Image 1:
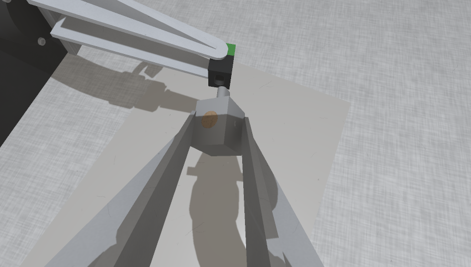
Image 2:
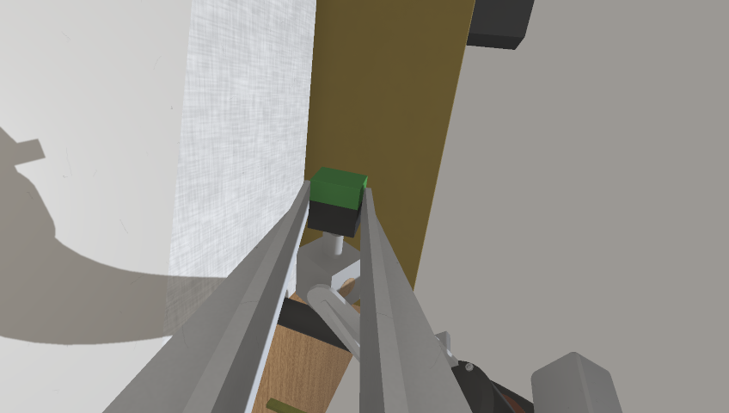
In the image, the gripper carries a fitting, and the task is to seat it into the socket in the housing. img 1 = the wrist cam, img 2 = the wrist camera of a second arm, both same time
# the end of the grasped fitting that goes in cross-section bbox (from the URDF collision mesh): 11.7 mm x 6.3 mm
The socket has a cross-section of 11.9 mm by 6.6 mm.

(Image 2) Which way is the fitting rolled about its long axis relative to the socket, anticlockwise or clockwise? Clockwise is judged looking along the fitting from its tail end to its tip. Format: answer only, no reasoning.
Anticlockwise

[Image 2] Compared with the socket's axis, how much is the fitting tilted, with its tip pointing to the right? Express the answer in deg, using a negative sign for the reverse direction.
0

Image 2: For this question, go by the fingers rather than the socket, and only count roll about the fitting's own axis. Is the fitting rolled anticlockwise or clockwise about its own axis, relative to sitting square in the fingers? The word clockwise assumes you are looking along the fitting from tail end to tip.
Anticlockwise

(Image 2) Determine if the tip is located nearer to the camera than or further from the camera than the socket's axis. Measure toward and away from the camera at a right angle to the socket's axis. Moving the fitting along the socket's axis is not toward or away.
Further
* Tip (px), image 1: x=224, y=90
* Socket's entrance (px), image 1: x=219, y=80
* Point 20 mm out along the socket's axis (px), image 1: x=215, y=105
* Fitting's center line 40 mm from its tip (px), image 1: x=217, y=144
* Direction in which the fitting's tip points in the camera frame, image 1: [0.09, -0.94, 0.33]
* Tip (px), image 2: x=333, y=230
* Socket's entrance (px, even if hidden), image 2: x=335, y=224
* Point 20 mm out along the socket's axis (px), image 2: x=331, y=258
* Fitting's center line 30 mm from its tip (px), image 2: x=329, y=277
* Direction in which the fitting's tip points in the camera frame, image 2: [0.12, -0.86, -0.49]
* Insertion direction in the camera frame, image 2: [0.13, -0.87, -0.47]
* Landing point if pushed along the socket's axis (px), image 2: x=334, y=219
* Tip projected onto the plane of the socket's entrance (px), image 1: x=225, y=82

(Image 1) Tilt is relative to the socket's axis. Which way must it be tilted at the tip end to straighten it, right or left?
right

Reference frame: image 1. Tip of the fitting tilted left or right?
Left
